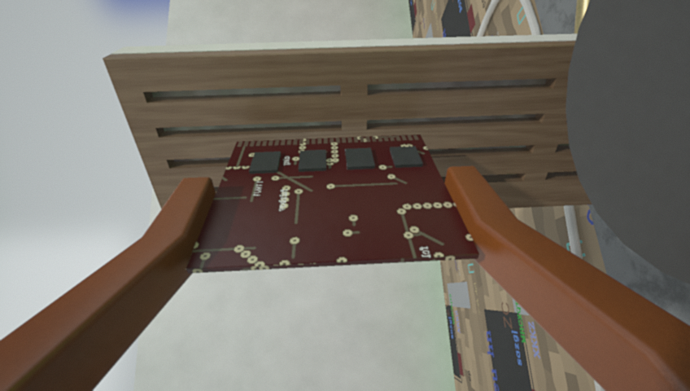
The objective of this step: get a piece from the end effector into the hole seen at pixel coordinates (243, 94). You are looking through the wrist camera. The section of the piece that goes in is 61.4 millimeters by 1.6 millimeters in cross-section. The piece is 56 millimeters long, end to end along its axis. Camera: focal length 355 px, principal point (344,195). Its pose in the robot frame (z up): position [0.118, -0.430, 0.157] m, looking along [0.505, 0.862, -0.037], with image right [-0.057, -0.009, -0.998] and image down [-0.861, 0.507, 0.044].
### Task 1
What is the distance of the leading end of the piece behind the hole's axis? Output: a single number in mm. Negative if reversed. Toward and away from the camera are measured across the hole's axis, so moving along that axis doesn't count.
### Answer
5.9

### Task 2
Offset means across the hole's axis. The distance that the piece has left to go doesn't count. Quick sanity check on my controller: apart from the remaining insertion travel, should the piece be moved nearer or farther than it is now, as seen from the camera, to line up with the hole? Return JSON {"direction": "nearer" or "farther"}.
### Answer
{"direction": "nearer"}

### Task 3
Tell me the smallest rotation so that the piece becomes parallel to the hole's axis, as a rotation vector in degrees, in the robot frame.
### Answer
[0, 0, 2]

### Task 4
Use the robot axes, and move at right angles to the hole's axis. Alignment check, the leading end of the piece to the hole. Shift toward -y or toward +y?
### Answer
-y

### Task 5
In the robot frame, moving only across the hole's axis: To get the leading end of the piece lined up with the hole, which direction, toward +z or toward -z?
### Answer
+z

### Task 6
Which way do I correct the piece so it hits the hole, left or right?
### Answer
left

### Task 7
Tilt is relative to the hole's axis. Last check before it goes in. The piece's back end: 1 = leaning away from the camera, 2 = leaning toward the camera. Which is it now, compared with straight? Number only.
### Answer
1

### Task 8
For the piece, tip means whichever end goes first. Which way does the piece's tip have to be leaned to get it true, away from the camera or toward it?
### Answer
Away

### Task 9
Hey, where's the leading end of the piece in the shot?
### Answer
(329,139)

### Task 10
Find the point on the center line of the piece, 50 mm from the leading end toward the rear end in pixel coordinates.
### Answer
(334,244)

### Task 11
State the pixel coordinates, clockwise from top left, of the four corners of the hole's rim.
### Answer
(142,91), (340,85), (341,96), (146,102)

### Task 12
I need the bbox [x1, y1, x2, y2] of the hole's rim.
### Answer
[142, 85, 341, 102]

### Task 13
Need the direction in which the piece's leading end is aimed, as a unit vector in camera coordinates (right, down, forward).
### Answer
[-0.06, -0.59, 0.80]

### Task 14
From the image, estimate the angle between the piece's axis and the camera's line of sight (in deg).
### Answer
28°

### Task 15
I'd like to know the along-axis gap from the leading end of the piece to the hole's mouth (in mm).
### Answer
6.8 mm

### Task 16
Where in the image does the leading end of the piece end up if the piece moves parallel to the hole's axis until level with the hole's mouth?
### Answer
(329,131)
